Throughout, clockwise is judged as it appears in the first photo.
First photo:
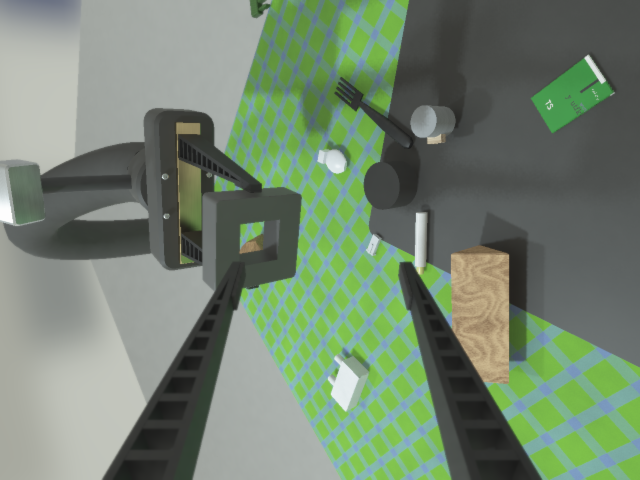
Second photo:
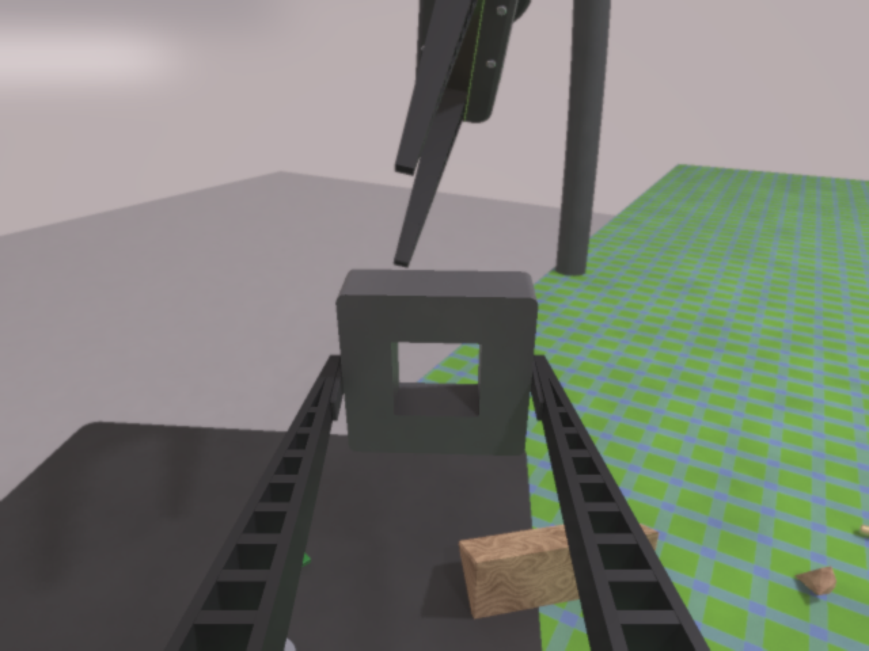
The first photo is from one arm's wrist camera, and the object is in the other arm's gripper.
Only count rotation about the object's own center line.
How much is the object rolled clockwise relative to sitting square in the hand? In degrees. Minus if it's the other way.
0
